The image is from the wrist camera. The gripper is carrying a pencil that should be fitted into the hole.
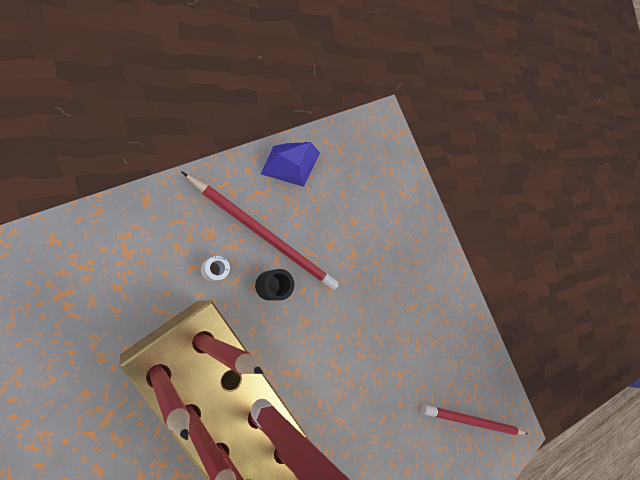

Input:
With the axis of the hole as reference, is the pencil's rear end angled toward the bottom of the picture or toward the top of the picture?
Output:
Up
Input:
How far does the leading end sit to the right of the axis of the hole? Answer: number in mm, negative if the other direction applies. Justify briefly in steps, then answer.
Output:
Leading end at (260, 409), hole at (231, 380)
Gap along the axis ≈ 71.9 mm
Pushed straight in, it lands at (219, 376)
Its miss has a component of 12.1 px to the left
Scale that way ≈ 1.81 px/mm
Offset = 12.1 / 1.81 = 6.7 mm
Answer: -6.7
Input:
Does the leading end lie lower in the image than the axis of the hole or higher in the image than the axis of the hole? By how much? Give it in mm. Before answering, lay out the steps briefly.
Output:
Leading end at (260, 409), hole at (231, 380)
Gap along the axis ≈ 71.9 mm
Pushed straight in, it lands at (219, 376)
Its miss has a component of 5.4 px toward the top of the picture
Scale that way ≈ 1.87 px/mm
Offset = 5.4 / 1.87 = 2.9 mm
Answer: Higher, 2.9 mm
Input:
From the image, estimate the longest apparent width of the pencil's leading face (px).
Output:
18 px
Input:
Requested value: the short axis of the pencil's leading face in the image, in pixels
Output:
15 px
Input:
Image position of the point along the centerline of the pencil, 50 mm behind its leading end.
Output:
(293, 447)
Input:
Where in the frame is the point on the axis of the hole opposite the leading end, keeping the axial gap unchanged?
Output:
(277, 414)
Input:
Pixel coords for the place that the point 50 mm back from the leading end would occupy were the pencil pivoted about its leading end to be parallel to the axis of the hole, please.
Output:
(320, 457)
